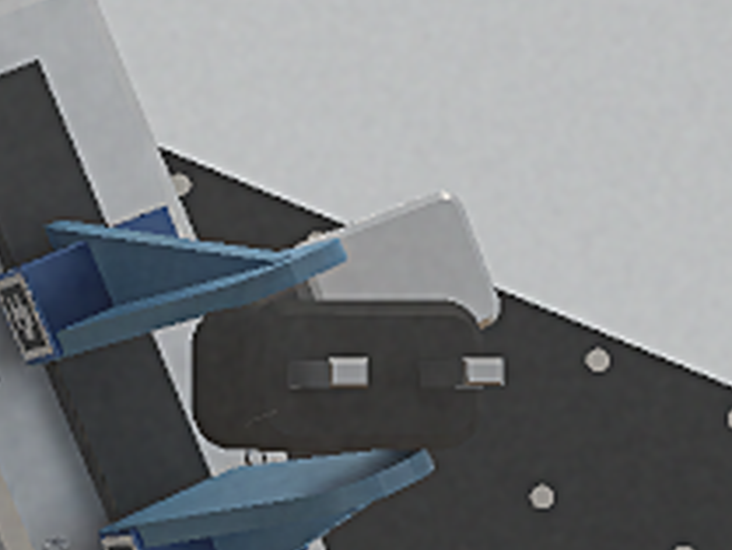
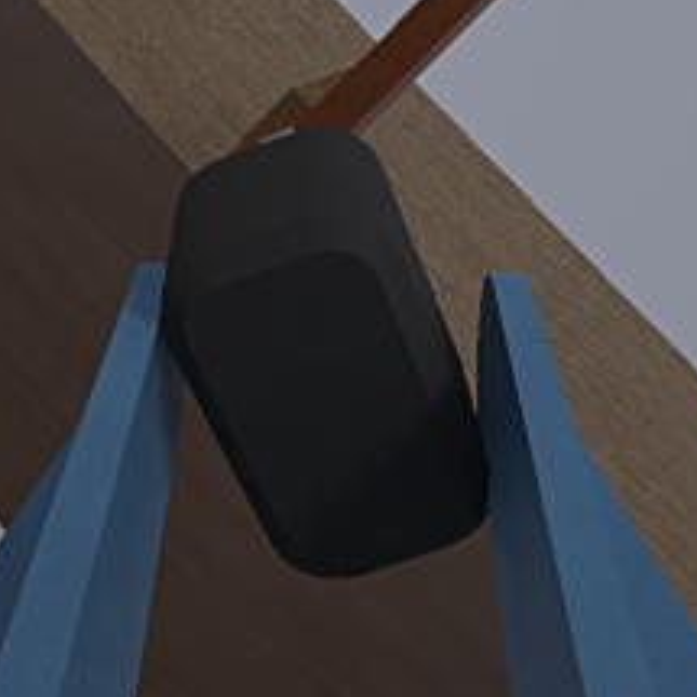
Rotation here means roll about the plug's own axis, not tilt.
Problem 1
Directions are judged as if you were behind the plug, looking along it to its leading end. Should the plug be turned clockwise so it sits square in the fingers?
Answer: yes
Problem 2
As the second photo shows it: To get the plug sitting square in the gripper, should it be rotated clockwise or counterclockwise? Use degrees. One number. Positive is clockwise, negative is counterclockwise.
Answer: +22
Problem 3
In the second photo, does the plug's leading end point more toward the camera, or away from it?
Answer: away
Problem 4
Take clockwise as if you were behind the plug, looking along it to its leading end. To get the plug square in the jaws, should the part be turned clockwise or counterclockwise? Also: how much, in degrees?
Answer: 22 deg clockwise
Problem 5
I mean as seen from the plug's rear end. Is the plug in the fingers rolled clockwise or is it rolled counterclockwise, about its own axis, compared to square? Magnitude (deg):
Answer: 22 deg counterclockwise
